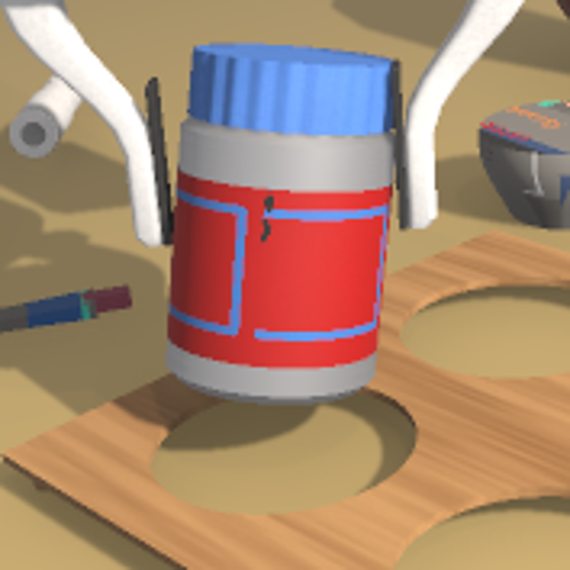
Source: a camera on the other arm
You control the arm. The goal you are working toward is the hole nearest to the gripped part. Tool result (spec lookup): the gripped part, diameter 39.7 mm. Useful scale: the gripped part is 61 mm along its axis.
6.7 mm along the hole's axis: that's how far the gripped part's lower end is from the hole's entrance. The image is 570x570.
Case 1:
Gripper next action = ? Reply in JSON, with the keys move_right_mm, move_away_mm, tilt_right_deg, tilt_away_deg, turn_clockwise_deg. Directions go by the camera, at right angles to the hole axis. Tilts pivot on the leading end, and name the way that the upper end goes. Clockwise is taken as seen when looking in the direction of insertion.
{"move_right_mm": 1.0, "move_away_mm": -14.4, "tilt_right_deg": -10, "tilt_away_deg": -9, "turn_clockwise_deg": 0}
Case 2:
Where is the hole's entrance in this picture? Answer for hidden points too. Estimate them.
(282, 442)
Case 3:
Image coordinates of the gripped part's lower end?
(269, 375)
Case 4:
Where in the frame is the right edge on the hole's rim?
(415, 425)
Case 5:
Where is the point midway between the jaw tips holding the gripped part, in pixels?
(285, 232)
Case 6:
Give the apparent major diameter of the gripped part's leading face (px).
187
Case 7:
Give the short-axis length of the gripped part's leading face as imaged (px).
54
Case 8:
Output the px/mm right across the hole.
5.4
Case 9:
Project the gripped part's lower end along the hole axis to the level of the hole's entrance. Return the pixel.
(273, 406)
